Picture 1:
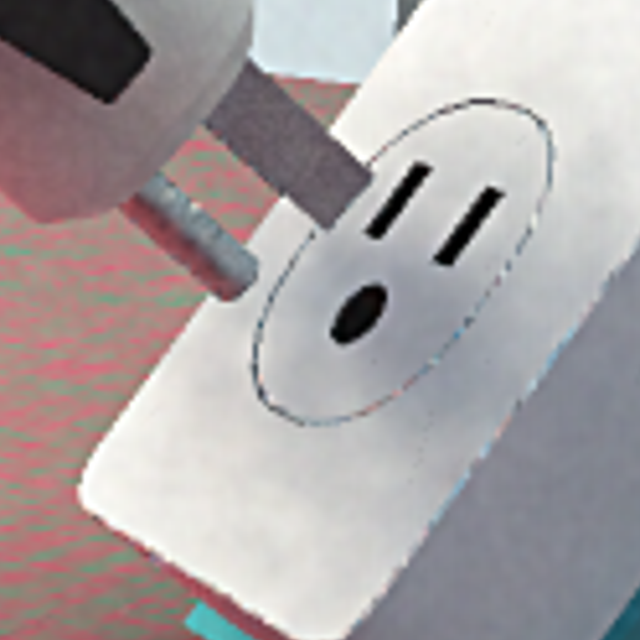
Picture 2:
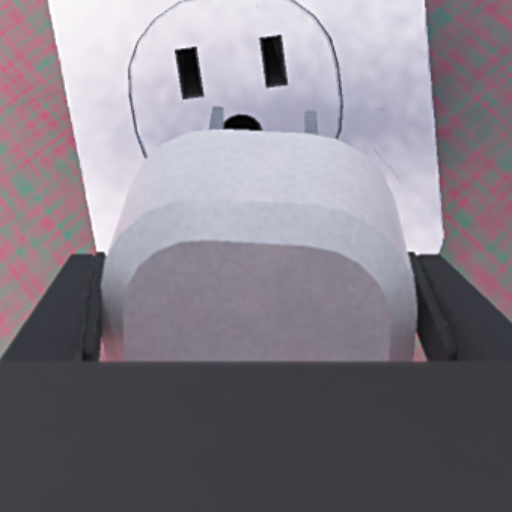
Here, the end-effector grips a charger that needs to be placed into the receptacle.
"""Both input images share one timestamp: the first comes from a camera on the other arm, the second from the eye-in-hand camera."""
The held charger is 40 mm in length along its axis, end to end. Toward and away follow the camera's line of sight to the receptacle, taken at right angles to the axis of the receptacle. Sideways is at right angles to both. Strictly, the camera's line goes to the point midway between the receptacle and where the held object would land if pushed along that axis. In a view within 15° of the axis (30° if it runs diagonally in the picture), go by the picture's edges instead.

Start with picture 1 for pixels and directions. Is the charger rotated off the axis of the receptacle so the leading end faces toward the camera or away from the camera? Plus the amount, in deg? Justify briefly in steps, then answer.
If it were straight, the charger would be seen about 62° from end-on
It's seen about 68° from end-on
Its tail end leans 68 - 62 = 6° away from the camera, so its leading end points toward the camera
Final answer: Toward, 6 deg
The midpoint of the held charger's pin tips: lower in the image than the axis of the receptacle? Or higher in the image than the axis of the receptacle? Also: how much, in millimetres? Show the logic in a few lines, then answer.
Leading end at [288, 232], receptacle at [398, 260]
Gap along the axis ≈ 11.9 mm
Pushed straight in, it lands at [378, 310]
Its miss has a component of 50.6 px down in the image
Scale that way ≈ 11.47 px/mm
Offset = 50.6 / 11.47 = 4.4 mm
Final answer: Lower, 4.4 mm
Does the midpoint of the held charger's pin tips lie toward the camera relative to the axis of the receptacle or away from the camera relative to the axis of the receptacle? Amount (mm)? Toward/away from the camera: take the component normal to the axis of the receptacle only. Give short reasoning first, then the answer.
Picture 1: leading end at [288, 232], receptacle at [398, 260]
Picture 2: leading end at [262, 162], receptacle at [236, 98]
Let g be the gap along the axis, d the offset away from picture 1's camera, and s the offset downward in picture 1
s ≈ 4.4 mm
In picture 1 it looks 8.7 mm out along the axis: 0.87 g + 0.5 d = 8.7
In picture 2 it looks 2.3 mm across the axis (right is positive): -0.98 d - 0.18 s = 2.3
Solving: g = 11.8 mm, d = -3.2 mm
Final answer: Toward, 3.2 mm
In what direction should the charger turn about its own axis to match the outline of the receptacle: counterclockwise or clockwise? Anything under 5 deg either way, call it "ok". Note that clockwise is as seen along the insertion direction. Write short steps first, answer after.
Across its leading end, its midline runs from [225, 304] to [352, 159]
Matched to the receptacle, that would run from [230, 306] to [347, 157]
So it's rolled about 9° clockwise
Final answer: Counterclockwise
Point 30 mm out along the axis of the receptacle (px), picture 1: [167, 56]
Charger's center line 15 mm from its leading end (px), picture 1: [166, 121]
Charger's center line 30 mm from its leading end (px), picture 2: [257, 283]
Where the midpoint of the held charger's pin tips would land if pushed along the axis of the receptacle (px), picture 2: [255, 125]
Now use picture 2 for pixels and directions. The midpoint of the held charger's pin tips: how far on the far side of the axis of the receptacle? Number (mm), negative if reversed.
+4.9
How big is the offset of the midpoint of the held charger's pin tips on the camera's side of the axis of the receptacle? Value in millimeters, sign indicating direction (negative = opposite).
-4.9
